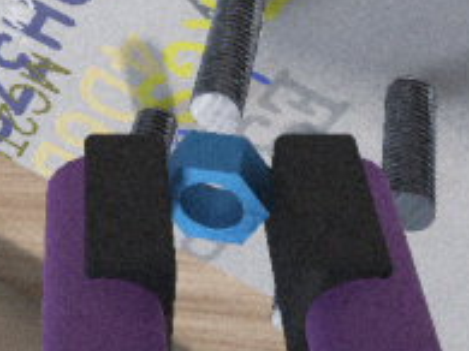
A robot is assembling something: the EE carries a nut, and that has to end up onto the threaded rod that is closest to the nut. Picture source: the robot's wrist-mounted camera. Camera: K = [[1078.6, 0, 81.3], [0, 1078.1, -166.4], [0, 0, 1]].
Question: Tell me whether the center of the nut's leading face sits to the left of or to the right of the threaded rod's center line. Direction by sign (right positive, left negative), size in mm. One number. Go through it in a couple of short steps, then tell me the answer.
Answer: Leading end at (220, 166), threaded rod at (215, 112)
Gap along the axis ≈ 8.8 mm
Pushed straight on, it lands at (233, 103)
Its miss has a component of 16.0 px right
Scale that way ≈ 9.55 px/mm
Offset = 16.0 / 9.55 = 1.7 mm
Final answer: 1.7
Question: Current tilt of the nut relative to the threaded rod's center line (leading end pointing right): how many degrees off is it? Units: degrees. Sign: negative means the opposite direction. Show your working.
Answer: Leading end at (220, 166)
10 mm back along its center line: (202, 248)
If it were straight, that would be at (202, 248)
The difference has a component of 0.0 px right
At about 11.13 px/mm, that's 0.0 / 11.13 = 0.0 mm
Its tail end leans asin(0.0 / 10) = 0° that way
Final answer: 0
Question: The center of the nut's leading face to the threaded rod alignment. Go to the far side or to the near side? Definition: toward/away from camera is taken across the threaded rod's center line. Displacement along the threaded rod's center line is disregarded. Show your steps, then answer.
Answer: Leading end at (220, 166), threaded rod at (215, 112)
Gap along the axis ≈ 8.8 mm
Pushed straight on, it lands at (233, 103)
Its miss has a component of 13.5 px to the near side
Scale that way ≈ 6.75 px/mm
Offset = 13.5 / 6.75 = 2.0 mm
Final answer: far side
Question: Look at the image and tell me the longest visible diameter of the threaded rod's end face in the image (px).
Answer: 55 px
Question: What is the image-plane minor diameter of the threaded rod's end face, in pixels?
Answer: 38 px
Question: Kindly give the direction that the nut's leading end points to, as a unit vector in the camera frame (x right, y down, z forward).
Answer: [0.27, -0.50, 0.82]
